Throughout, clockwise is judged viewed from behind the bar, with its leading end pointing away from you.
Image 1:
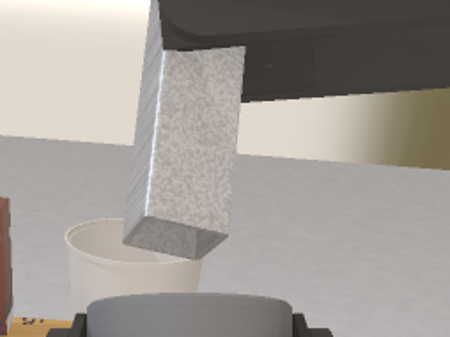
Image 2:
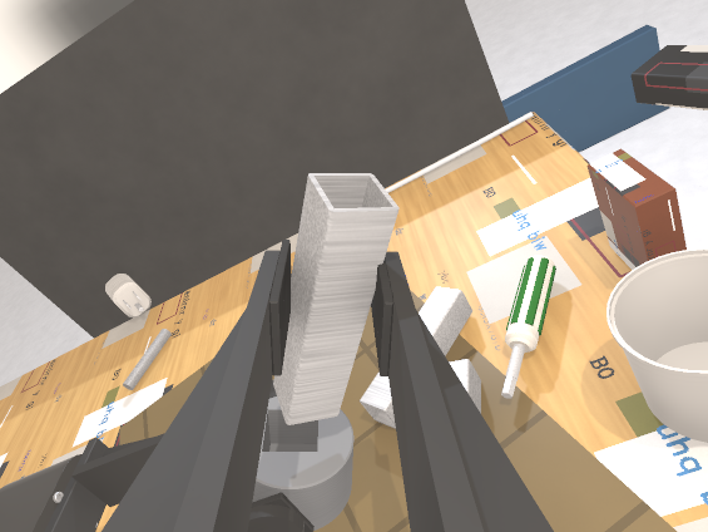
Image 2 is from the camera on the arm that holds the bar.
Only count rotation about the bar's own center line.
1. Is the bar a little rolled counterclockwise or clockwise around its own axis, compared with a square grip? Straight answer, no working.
counterclockwise
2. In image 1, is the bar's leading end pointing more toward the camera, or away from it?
toward
